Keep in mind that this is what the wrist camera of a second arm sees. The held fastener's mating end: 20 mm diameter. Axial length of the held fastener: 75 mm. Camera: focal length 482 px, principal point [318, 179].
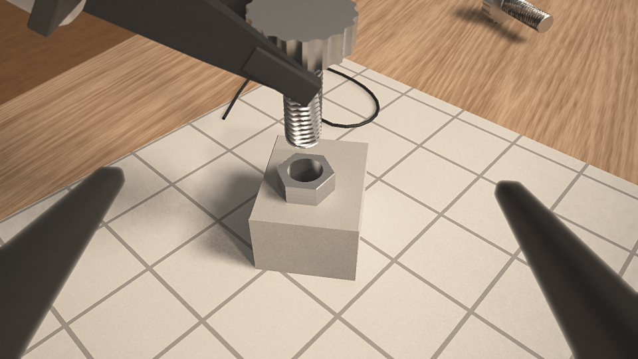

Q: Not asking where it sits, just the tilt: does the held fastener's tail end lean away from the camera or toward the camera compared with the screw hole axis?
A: Toward
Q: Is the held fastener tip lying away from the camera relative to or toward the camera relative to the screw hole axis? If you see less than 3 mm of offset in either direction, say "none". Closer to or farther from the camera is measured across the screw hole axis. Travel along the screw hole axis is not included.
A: none
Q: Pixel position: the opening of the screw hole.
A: [305, 170]
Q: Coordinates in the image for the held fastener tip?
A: [303, 136]
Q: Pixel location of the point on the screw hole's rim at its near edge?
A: [305, 182]
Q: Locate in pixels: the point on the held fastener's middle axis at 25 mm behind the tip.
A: [302, 101]
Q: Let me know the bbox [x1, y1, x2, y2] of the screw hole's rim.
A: [287, 158, 323, 182]
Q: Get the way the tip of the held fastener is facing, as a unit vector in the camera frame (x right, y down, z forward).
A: [-0.02, 0.65, 0.76]
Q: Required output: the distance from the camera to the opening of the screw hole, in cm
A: 27.9 cm
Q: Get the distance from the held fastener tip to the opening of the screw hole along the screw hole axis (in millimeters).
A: 25 mm
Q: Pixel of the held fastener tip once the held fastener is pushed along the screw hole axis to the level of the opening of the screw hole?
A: [304, 171]
